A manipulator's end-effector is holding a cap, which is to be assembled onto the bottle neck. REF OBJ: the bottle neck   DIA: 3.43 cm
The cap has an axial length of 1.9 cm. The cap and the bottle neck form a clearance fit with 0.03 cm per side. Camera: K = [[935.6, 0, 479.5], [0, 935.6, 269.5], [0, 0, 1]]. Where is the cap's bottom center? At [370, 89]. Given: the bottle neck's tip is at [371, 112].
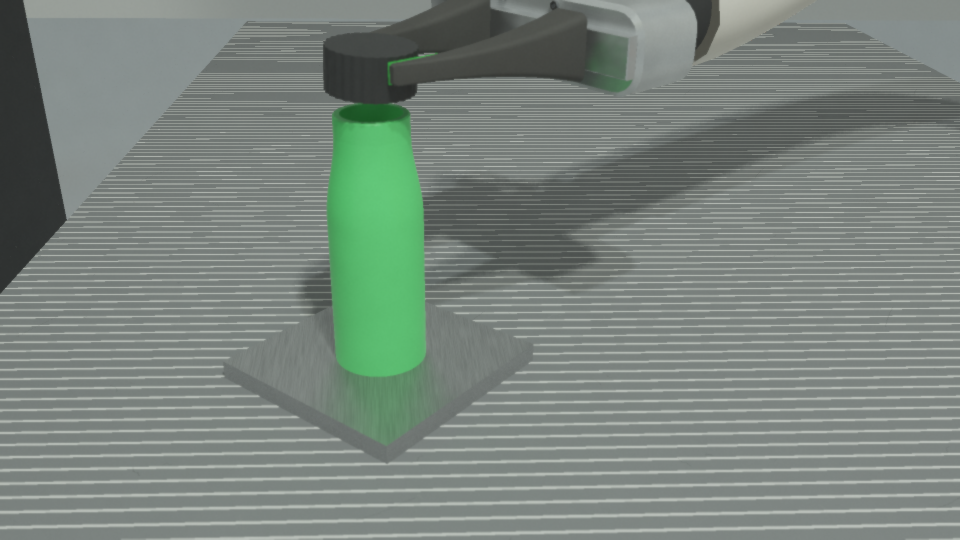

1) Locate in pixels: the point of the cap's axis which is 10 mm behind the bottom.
[370, 66]

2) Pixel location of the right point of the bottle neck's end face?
[408, 111]

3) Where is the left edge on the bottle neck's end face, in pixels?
[333, 113]

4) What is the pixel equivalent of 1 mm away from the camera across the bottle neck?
0.7

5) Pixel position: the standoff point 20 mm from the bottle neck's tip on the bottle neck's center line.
[369, 67]

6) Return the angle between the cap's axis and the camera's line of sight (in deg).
72

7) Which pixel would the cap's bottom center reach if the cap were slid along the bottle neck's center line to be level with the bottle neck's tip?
[371, 114]

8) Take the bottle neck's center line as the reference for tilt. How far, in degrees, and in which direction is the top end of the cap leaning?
3° to the right

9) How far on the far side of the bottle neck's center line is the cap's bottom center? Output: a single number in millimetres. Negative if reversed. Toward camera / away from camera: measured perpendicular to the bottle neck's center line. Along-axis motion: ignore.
-2.8

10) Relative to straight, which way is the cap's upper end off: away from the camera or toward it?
Its upper end is off toward the camera.

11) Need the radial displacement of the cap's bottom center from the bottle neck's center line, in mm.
2.8
